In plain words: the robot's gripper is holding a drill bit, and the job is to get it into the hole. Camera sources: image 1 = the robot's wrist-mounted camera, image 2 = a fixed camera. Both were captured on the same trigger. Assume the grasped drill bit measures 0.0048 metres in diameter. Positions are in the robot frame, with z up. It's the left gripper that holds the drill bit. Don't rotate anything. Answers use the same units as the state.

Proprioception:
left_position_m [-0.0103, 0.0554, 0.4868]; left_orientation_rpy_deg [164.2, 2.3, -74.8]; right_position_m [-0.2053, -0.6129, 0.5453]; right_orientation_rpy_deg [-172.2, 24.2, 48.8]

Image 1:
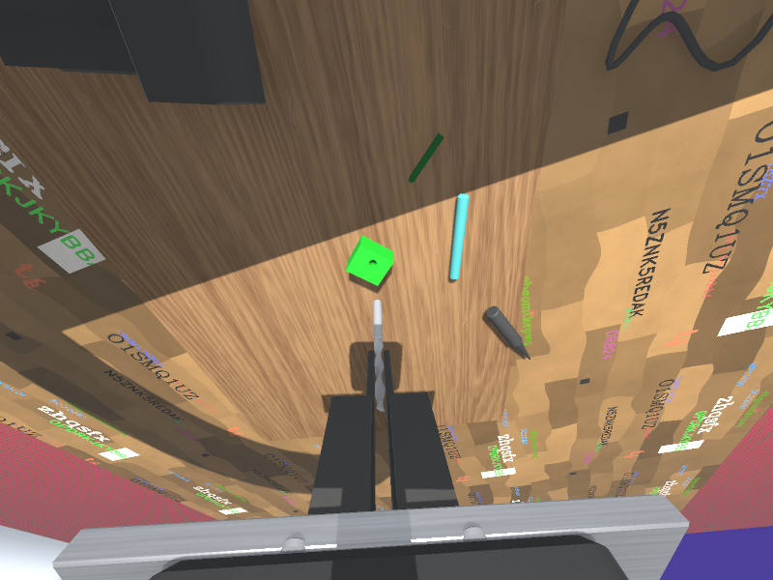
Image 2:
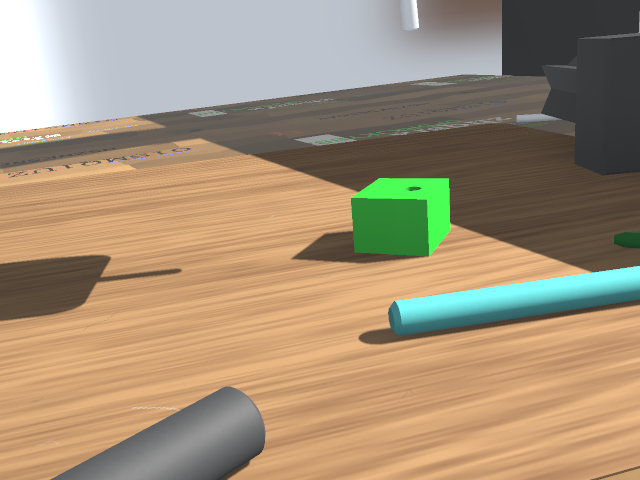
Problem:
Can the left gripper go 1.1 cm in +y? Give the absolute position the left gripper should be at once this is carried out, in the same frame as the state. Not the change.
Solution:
[-0.0103, 0.0664, 0.4868]
